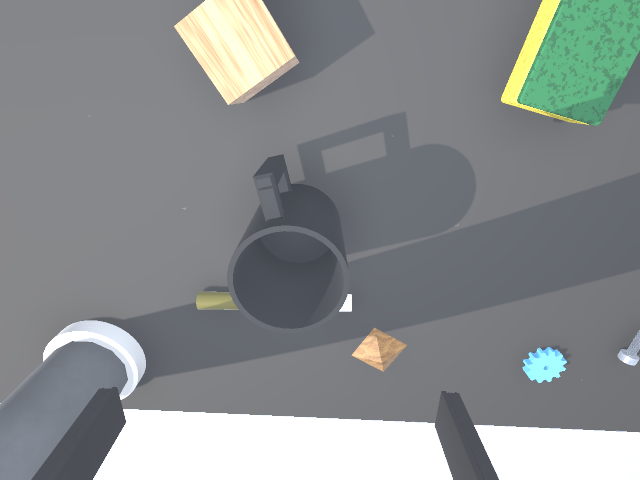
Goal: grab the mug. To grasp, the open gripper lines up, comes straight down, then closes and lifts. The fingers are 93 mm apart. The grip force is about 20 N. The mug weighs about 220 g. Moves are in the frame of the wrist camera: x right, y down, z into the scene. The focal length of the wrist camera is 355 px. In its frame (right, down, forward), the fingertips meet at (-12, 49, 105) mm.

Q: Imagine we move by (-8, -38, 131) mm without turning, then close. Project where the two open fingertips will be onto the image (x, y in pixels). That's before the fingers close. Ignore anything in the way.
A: (219, 255) and (360, 257)

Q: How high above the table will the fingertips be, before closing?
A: 75 mm

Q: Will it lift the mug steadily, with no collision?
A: Yes
